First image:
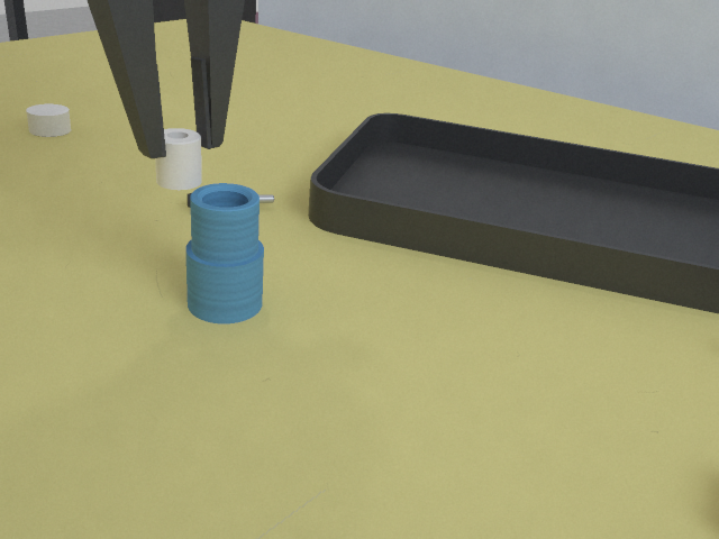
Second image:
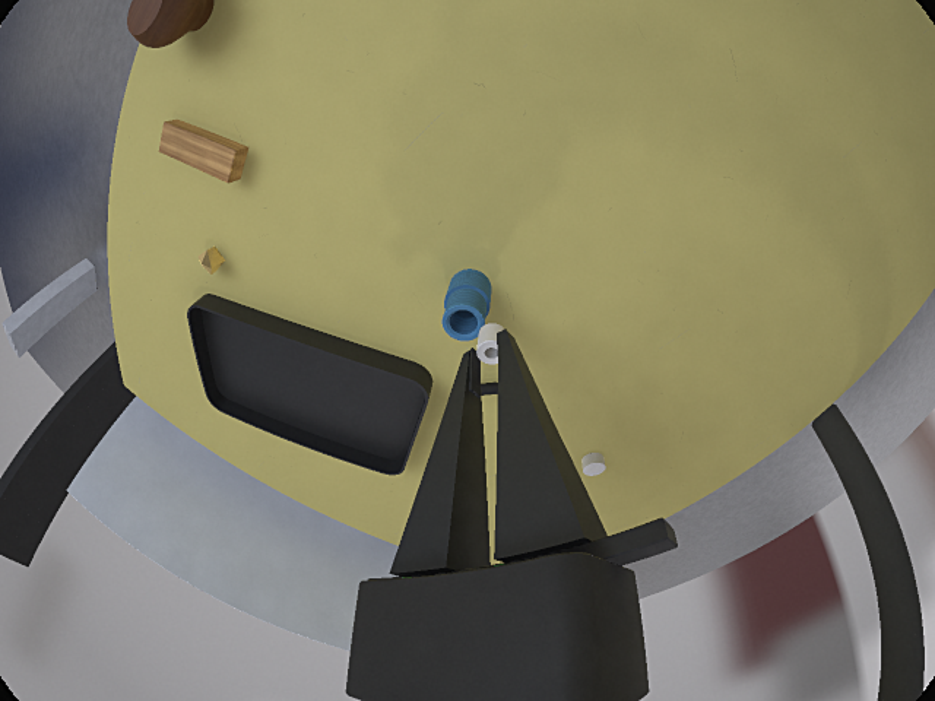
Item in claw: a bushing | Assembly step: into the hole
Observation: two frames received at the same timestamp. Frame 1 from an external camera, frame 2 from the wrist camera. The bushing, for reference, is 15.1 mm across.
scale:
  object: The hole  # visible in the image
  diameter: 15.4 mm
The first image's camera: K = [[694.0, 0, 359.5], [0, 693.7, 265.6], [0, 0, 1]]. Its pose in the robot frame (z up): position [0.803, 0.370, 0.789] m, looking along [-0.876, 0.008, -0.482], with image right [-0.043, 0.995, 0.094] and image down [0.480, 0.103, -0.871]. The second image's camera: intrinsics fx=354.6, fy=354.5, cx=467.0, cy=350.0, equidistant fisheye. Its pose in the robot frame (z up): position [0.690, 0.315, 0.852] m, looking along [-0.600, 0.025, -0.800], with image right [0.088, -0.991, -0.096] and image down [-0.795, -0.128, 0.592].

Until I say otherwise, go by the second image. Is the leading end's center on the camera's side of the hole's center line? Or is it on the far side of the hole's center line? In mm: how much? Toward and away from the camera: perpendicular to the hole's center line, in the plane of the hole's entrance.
Far side, 3.1 mm
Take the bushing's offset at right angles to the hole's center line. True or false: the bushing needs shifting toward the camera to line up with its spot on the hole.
True
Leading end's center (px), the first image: (179, 181)
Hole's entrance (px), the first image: (225, 196)
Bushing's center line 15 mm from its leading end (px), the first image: (177, 139)
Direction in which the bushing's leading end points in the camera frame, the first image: [-0.09, 0.87, 0.48]
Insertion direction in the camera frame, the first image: [-0.09, 0.87, 0.48]
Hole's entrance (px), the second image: (463, 323)
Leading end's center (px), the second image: (492, 335)
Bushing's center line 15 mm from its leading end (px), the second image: (491, 351)
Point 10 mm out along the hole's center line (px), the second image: (461, 334)
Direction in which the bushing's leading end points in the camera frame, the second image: [0.10, -0.59, 0.80]
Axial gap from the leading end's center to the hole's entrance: 2.3 mm
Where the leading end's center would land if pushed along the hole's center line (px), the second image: (492, 332)
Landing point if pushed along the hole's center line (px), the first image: (179, 187)
